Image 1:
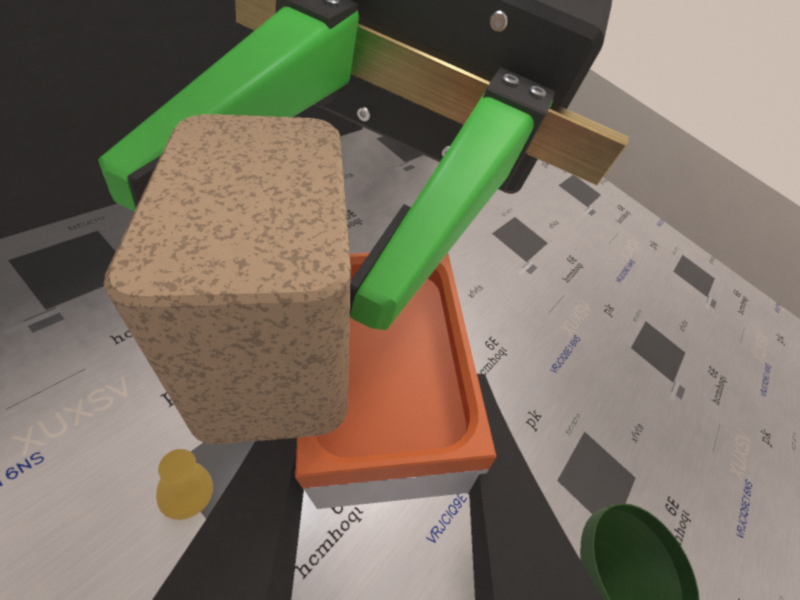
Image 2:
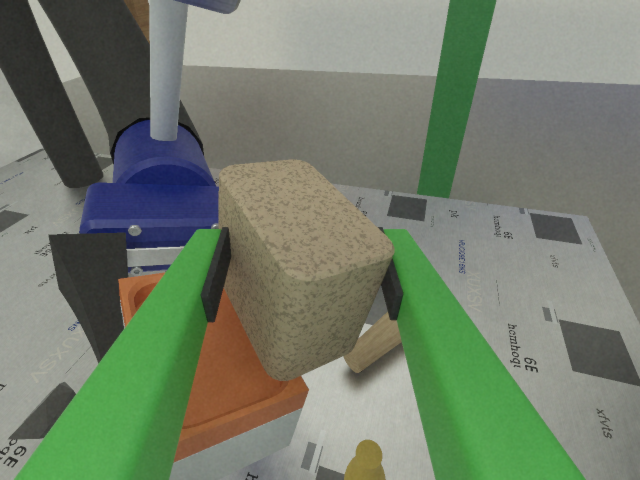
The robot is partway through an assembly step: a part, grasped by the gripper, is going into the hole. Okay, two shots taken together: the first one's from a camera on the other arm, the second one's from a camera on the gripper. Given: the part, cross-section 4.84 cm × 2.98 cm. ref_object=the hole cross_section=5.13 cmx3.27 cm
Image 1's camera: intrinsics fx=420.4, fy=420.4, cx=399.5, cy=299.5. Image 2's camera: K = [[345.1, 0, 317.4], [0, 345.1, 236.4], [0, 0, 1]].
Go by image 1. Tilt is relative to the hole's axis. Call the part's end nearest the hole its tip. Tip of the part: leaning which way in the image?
Left
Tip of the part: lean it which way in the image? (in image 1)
Right
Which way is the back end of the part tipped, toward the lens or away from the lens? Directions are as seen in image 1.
Away from the lens
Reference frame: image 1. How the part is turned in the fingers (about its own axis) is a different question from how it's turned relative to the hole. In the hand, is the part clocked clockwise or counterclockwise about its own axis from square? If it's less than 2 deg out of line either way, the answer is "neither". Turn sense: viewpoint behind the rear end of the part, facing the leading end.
Counterclockwise
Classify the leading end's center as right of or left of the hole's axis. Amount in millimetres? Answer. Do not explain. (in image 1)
23.8 mm left
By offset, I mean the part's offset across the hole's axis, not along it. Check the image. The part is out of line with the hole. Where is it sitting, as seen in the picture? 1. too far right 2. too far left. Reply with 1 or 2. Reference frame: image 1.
2
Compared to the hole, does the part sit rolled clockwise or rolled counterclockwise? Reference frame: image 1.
Counterclockwise
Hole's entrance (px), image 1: (385, 339)
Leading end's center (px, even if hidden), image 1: (277, 338)
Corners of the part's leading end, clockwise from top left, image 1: (225, 267), (336, 265), (344, 431), (190, 443)
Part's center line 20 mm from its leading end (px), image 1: (264, 274)
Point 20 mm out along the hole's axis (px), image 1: (383, 284)
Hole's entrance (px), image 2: (205, 328)
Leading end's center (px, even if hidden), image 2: (282, 305)
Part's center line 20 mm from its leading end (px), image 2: (291, 260)
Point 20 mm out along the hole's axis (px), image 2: (210, 275)
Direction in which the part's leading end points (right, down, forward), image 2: [-0.18, 0.78, 0.60]
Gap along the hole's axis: 3.0 mm
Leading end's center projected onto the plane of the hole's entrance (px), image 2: (280, 312)
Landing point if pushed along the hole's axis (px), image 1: (279, 345)
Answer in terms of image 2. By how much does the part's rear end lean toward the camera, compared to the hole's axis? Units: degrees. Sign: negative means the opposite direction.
+6
